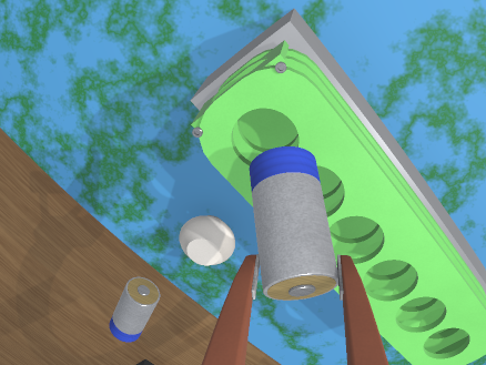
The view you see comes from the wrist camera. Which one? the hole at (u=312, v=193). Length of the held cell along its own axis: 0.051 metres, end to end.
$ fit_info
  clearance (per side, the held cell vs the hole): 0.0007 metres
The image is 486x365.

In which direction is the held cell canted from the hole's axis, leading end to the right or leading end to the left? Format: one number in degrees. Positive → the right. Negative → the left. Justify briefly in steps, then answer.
Leading end at (282, 165)
50 mm back along its center line: (301, 288)
If it were straight, that would be at (270, 245)
The difference has a component of 33.6 px to the right
At about 3.18 px/mm, that's 33.6 / 3.18 = 10.6 mm
Its tail end leans asin(10.6 / 50) = 12° that way, so its leading end points to the left
Answer: -12
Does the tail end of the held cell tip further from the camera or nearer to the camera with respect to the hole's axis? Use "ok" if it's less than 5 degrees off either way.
further
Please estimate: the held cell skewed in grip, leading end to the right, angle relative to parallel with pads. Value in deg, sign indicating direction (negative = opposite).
-9
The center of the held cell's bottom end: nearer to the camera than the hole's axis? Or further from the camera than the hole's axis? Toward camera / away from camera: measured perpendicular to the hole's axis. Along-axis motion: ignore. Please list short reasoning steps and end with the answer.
Leading end at (282, 165), hole at (312, 193)
Gap along the axis ≈ 10.2 mm
Pushed straight in, it lands at (284, 153)
Its miss has a component of 37.4 px nearer to the camera
Scale that way ≈ 2.11 px/mm
Offset = 37.4 / 2.11 = 17.7 mm
Answer: nearer
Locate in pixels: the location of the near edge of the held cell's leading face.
(287, 145)
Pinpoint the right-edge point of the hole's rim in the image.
(344, 196)
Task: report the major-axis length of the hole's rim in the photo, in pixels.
64 px
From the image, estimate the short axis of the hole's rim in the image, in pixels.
55 px
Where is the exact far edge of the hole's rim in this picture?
(309, 220)
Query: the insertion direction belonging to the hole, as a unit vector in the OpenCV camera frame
[0.02, -0.49, 0.87]
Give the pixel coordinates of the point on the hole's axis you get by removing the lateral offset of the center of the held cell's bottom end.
(312, 206)
